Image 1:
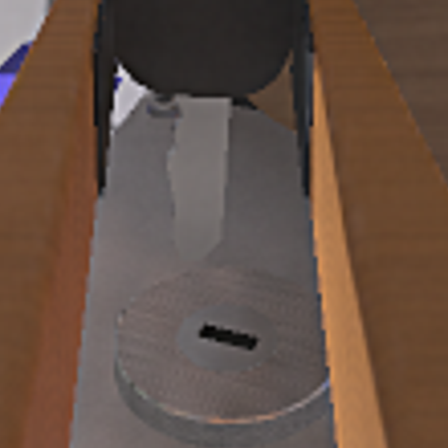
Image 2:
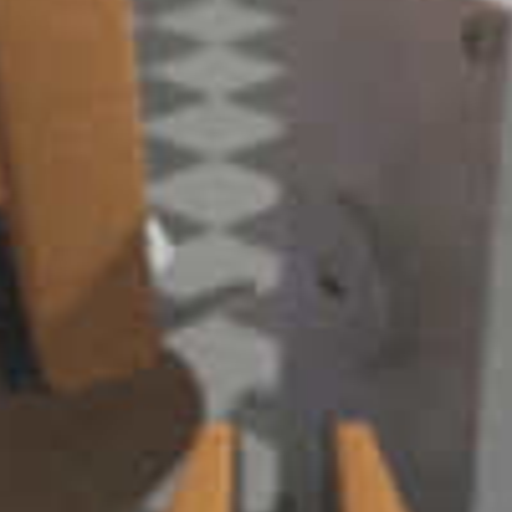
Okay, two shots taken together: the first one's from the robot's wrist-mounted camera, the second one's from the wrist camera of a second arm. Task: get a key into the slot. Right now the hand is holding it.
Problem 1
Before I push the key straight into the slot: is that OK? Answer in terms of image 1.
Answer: No. Swing the key's rear end 3° to the left and 8° toward the viewer, pivoting on its tip. Roll it 21° clockwise, as seen from its rear end. Shift the key 4.8 mm to the right and 4.2 mm away from the viewer. Then guide it straight in.
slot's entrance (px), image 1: (228, 337)
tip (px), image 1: (190, 255)
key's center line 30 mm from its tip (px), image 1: (202, 31)
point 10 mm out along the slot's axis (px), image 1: (228, 276)
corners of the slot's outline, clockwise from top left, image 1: (203, 324), (259, 338), (253, 351), (196, 336)
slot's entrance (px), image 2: (331, 287)
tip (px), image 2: (253, 285)
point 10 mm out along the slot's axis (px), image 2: (278, 300)
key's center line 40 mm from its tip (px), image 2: (21, 374)
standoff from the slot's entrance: 16.4 mm
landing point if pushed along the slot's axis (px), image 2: (342, 263)
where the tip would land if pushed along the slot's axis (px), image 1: (191, 359)
